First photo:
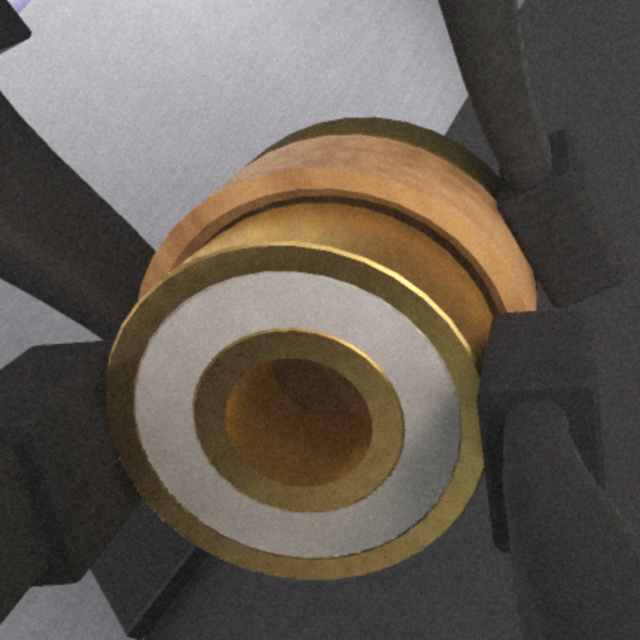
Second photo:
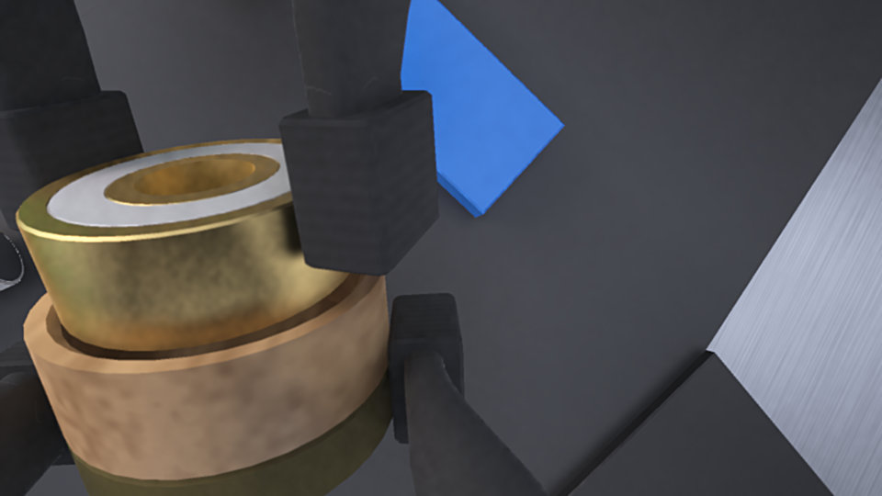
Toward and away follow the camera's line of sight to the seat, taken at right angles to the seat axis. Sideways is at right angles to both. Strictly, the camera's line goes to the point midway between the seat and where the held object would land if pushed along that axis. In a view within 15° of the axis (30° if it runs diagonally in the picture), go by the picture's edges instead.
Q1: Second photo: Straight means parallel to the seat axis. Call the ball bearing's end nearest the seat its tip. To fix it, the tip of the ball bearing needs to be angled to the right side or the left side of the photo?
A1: It needs to be angled to the left side.
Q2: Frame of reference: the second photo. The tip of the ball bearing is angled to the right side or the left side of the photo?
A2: It is angled to the right side.
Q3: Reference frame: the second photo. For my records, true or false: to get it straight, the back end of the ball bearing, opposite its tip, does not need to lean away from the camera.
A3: False
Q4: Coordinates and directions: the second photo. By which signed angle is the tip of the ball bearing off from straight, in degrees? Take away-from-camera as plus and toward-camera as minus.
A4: +3°
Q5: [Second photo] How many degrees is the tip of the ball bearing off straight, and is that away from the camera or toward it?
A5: 3°, away from the camera
